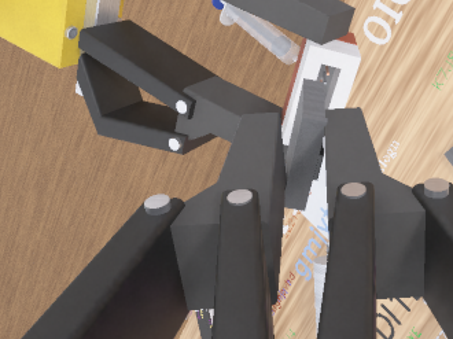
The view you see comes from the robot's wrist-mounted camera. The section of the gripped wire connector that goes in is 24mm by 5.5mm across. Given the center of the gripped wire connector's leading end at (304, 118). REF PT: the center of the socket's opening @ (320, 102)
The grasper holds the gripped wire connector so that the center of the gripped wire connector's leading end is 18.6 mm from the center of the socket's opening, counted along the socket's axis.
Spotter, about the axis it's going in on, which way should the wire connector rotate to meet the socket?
Clockwise
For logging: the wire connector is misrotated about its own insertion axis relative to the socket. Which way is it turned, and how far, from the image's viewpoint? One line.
counterclockwise 3 degrees
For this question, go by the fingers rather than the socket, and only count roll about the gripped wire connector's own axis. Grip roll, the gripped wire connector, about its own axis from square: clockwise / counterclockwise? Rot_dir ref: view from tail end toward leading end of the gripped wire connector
clockwise
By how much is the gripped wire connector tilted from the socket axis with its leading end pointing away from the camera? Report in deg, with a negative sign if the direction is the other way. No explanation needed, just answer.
0
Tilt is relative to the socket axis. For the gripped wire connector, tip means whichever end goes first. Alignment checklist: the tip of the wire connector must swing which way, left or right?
left
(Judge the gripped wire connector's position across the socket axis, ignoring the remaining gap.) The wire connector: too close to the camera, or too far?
Too close
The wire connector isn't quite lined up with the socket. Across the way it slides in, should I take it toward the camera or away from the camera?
away
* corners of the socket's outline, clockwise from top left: (321, 63), (341, 68), (318, 138), (299, 134)
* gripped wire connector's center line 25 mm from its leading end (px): (303, 165)
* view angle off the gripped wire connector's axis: 27 deg
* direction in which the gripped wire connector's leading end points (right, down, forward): [-0.02, -0.44, 0.90]
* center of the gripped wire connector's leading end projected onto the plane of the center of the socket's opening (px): (303, 90)
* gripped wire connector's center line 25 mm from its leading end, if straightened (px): (307, 165)
